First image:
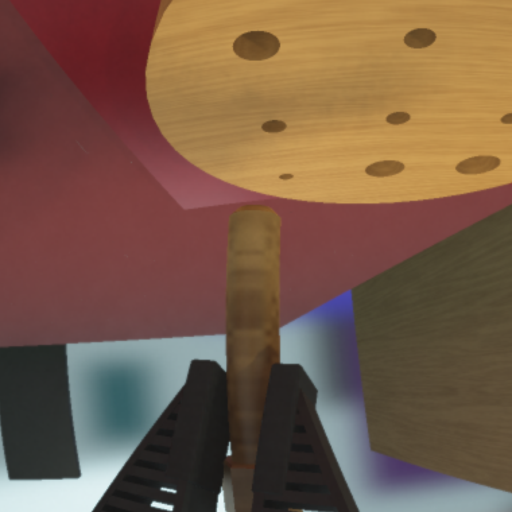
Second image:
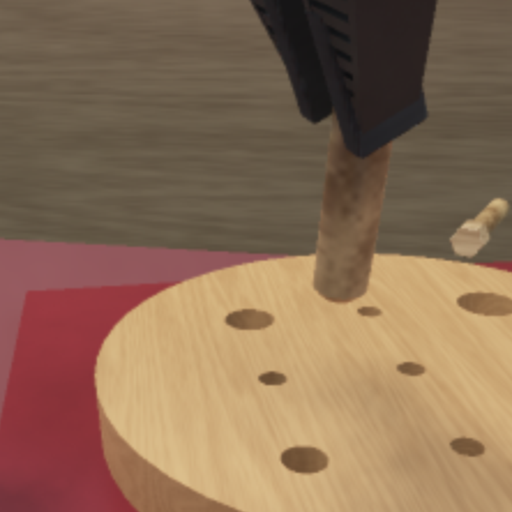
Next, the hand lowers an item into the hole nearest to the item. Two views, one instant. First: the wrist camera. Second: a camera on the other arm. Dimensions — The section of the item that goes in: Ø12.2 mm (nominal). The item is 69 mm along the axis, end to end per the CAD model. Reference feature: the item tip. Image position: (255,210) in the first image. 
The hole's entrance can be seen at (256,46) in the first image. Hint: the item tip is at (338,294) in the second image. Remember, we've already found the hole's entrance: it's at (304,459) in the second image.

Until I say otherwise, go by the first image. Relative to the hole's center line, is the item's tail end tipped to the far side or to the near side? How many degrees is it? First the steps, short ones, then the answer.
If it were straight, the item would be seen about 70° from end-on
It's seen about 72° from end-on
Its tail end leans 72 - 70 = 2° to the far side, so its tip points to the near side
=> Far side, 2°
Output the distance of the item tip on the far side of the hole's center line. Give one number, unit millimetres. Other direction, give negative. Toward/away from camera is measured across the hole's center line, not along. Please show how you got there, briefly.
The first image: tip at (255,210), hole at (256,46)
The second image: tip at (338,294), hole at (304,459)
Let g be the gap along the axis, d the offset away from the first image's camera, and s the offset to the right in the first image
s ≈ 0.2 mm
In the first image it looks 37.1 mm out along the axis: 0.75 g + 0.66 d = 37.1
In the second image it looks 4.7 mm across the axis (right is positive): 0.99 d - 0.1 s = 4.7
Solving: g = 45.3 mm, d = 4.8 mm
=> +4.8
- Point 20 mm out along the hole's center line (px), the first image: (253,107)
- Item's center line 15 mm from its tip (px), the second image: (348,229)
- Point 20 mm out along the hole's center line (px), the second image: (309,392)
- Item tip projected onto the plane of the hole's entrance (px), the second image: (323,459)
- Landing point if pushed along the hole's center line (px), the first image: (256,57)
